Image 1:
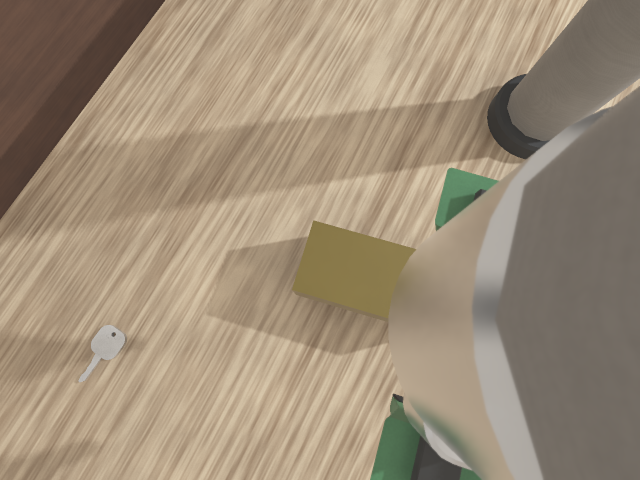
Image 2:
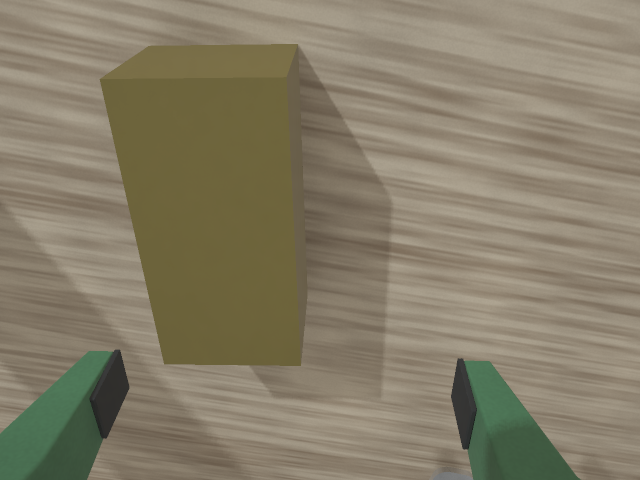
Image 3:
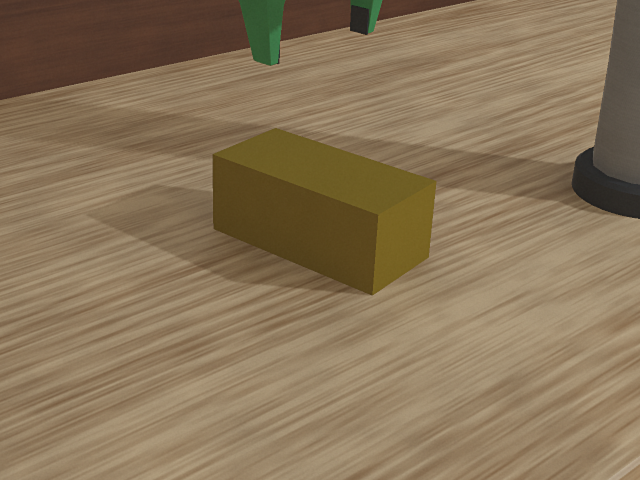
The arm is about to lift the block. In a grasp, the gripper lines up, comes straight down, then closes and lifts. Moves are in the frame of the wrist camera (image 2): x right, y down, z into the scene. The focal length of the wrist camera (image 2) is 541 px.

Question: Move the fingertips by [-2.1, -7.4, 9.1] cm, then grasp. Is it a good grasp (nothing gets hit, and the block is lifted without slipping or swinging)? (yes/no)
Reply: no

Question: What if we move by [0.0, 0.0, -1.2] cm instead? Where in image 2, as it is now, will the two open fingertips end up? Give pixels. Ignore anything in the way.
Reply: [104, 382] and [468, 392]

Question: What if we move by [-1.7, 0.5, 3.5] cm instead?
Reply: [110, 358] and [363, 364]

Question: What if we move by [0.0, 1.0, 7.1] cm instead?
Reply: [198, 349] and [403, 354]
